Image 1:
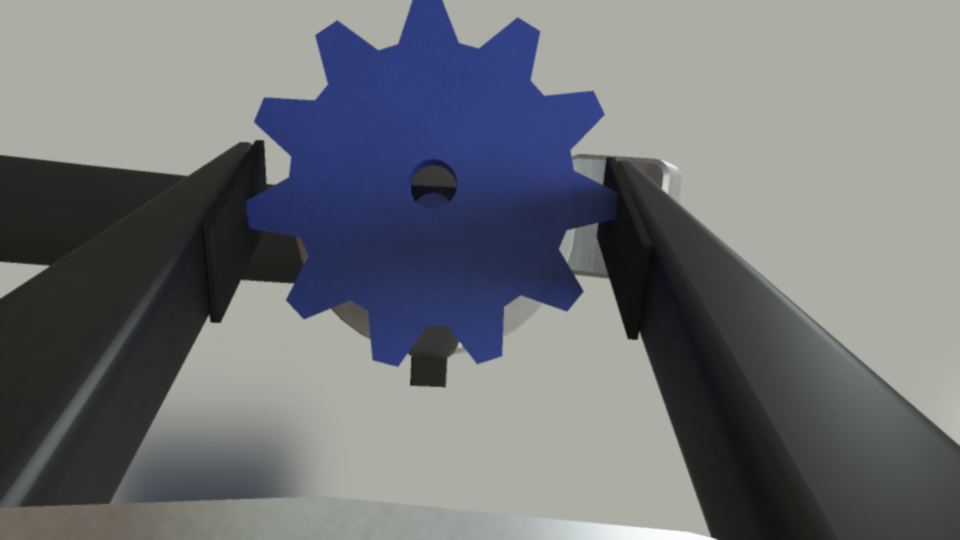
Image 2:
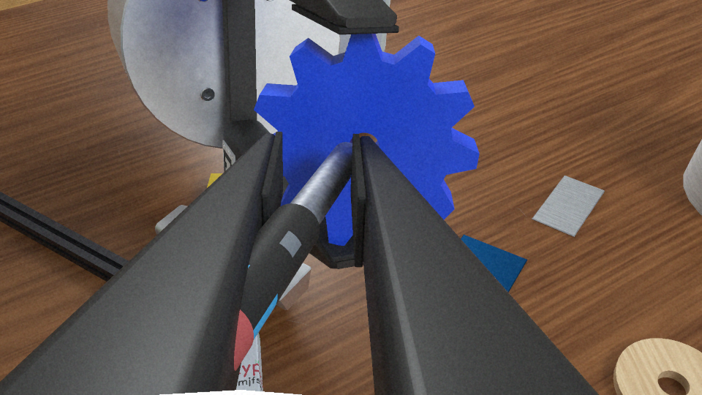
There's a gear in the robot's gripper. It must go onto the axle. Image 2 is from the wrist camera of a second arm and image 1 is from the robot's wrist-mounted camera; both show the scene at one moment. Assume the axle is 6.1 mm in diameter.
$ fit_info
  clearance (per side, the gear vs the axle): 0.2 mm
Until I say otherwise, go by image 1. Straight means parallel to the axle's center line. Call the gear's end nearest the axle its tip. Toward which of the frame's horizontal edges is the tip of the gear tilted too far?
Toward the top edge
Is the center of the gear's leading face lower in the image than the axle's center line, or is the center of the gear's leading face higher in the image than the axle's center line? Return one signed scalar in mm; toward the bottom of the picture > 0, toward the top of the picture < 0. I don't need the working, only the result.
-2.1
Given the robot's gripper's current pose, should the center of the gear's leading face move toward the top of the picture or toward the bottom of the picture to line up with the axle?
Down
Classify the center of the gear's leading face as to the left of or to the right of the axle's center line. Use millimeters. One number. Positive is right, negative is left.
0.0
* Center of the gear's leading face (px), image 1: [433, 188]
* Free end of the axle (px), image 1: [433, 213]
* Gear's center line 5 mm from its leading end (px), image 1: [433, 186]
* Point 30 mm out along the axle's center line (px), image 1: [434, 154]
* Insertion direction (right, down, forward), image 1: [-0.06, 0.16, 0.98]
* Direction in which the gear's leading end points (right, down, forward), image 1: [-0.04, -0.03, 1.00]
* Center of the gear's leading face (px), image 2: [364, 147]
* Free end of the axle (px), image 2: [347, 156]
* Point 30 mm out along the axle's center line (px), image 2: [377, 114]
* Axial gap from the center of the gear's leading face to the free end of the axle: 6.5 mm
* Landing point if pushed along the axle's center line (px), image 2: [356, 157]
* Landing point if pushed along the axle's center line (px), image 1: [433, 199]
